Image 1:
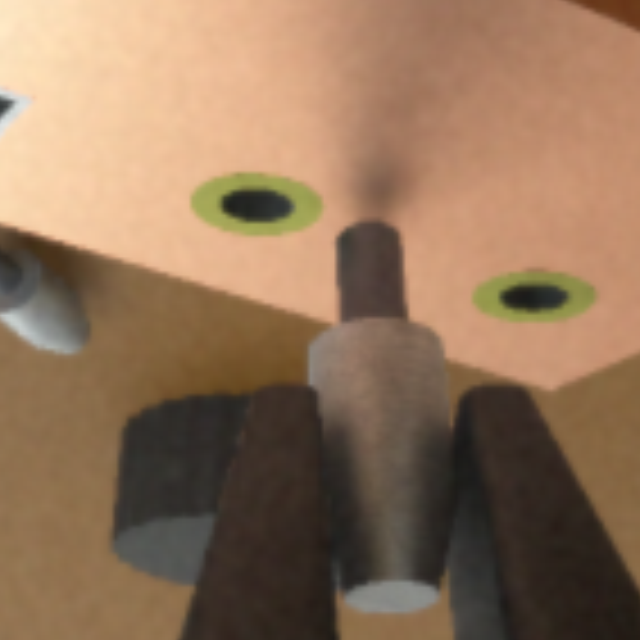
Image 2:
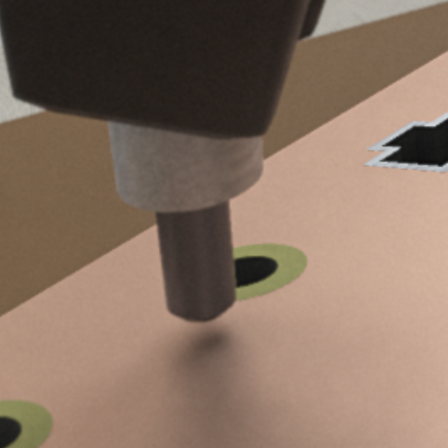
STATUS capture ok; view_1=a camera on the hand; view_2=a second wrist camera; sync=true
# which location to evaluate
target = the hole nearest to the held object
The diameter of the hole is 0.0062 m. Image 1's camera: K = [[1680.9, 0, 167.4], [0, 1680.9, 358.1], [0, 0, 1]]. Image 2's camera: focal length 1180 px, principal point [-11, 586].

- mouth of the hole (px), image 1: [256, 205]
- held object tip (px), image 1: [367, 232]
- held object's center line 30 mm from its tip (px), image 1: [390, 579]
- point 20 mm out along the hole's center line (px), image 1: [242, 435]
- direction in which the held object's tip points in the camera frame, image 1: [0.00, -0.88, 0.47]
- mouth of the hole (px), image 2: [241, 272]
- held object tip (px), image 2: [201, 309]
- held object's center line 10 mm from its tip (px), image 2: [190, 189]
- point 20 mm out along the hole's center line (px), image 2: [203, 23]
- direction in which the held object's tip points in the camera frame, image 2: [0.20, 0.72, 0.66]
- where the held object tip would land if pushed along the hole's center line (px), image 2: [204, 324]
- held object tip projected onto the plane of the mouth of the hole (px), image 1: [368, 217]
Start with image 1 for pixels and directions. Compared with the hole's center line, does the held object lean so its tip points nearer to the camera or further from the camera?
further
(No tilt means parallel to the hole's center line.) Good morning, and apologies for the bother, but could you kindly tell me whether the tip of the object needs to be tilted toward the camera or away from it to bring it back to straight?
Toward
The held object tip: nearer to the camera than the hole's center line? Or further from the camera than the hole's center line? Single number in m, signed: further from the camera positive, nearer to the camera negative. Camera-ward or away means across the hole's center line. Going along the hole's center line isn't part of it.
0.001
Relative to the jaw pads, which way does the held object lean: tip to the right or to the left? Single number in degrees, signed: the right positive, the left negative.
0
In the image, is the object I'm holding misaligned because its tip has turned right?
No
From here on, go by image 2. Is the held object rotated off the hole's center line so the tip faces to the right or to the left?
left
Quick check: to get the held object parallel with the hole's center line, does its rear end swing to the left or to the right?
left
